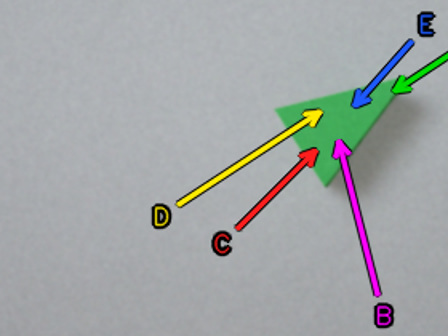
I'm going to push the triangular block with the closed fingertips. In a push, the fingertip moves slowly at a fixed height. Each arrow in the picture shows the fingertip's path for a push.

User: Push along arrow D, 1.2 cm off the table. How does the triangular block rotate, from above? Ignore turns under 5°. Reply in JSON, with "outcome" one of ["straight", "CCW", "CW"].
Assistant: {"outcome": "CW"}
